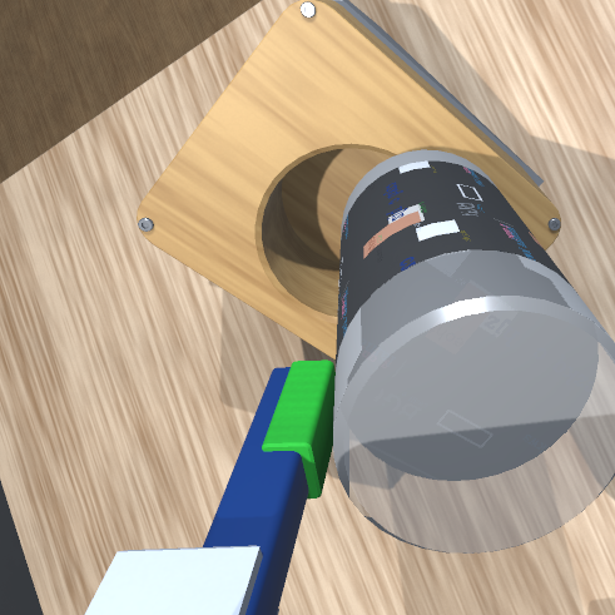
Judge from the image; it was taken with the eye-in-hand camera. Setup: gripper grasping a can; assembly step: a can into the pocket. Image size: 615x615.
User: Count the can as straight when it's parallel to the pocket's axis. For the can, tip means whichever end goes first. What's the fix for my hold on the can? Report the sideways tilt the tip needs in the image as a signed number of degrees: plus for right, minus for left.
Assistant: 2°
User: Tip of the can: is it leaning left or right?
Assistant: Left.
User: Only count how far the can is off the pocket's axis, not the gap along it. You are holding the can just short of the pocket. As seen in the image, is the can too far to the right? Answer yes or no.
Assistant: Yes
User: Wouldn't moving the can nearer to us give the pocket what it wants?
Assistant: No
